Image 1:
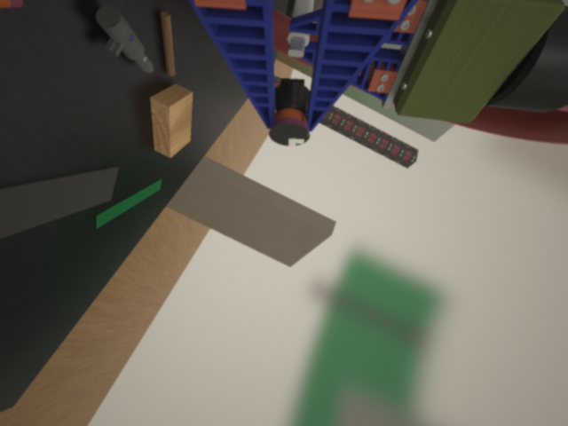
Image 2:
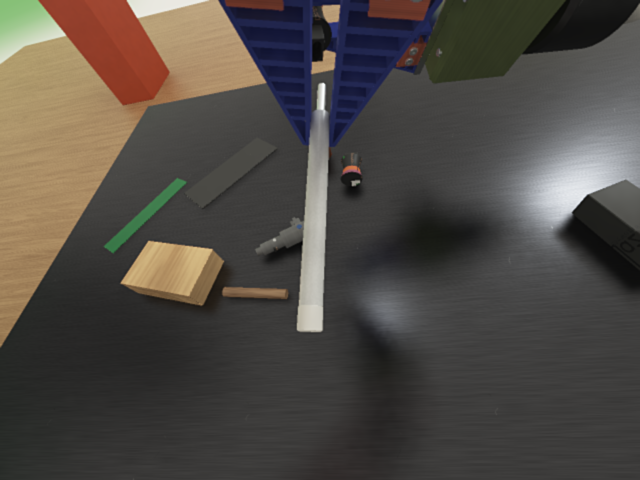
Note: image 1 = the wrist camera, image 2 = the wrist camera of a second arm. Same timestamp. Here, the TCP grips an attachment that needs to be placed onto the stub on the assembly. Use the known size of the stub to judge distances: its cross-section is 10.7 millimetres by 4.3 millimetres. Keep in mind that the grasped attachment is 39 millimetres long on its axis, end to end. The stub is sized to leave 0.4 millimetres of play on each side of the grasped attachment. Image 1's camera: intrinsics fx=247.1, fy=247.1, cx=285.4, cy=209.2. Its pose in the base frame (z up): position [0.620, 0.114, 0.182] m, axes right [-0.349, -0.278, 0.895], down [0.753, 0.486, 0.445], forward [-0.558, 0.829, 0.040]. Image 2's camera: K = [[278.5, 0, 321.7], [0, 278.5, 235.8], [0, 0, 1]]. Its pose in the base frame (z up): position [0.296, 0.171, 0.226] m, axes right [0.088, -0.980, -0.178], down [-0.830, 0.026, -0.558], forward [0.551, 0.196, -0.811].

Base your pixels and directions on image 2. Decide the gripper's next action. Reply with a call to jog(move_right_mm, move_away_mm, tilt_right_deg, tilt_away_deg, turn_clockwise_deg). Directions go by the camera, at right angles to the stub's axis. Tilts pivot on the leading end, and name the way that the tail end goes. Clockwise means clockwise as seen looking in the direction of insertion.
jog(4.1, 0.7, 12, 3, 1)

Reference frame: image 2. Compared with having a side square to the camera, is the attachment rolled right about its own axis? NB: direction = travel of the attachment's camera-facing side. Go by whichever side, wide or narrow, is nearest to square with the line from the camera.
Yes
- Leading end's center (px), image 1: (292, 83)
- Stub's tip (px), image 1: (295, 53)
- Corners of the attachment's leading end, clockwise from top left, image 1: (280, 77), (304, 78), (303, 89), (281, 88)
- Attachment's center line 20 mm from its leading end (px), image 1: (291, 109)
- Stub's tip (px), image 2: (321, 91)
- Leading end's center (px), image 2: (316, 51)
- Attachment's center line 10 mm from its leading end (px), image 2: (313, 37)
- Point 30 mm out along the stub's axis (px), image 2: (323, 51)
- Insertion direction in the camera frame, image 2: [-0.04, 0.95, -0.32]
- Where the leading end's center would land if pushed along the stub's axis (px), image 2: (314, 89)
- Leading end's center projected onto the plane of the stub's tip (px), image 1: (296, 59)
